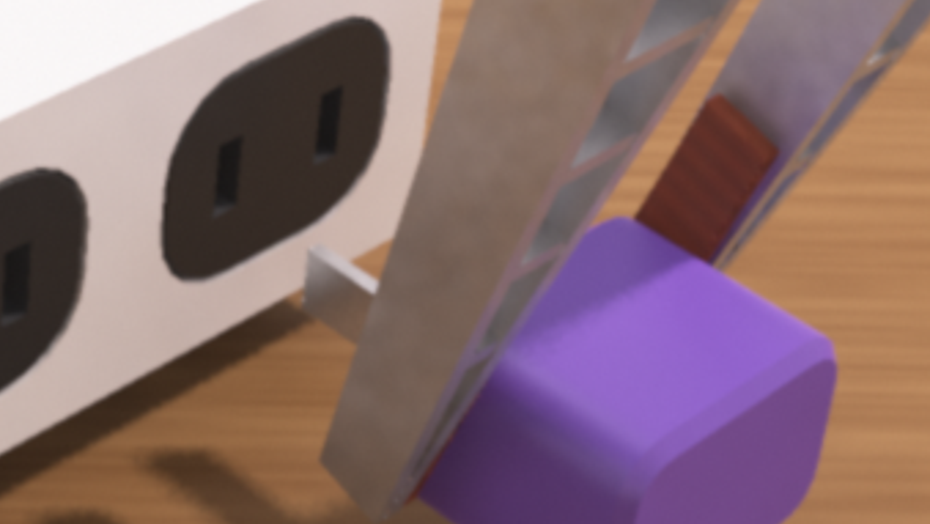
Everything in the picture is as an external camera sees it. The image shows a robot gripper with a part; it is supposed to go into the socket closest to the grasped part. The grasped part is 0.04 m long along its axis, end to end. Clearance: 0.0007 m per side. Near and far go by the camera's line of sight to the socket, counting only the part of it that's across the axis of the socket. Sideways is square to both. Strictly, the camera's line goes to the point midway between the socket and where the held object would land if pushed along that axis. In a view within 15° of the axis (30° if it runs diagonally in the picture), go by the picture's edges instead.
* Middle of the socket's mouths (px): (278, 150)
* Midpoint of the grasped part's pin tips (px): (358, 245)
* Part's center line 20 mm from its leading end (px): (533, 361)
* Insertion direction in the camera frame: [-0.67, -0.40, 0.63]
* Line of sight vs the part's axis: 59.3 deg
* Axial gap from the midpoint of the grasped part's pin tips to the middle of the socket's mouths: 11 mm
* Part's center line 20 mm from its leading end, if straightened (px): (533, 361)
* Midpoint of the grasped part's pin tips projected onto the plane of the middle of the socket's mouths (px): (270, 187)
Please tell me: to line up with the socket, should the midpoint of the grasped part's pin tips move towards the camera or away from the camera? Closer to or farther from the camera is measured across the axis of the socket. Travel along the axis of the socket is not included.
Towards
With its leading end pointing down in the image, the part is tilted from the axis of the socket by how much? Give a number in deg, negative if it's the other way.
0.0
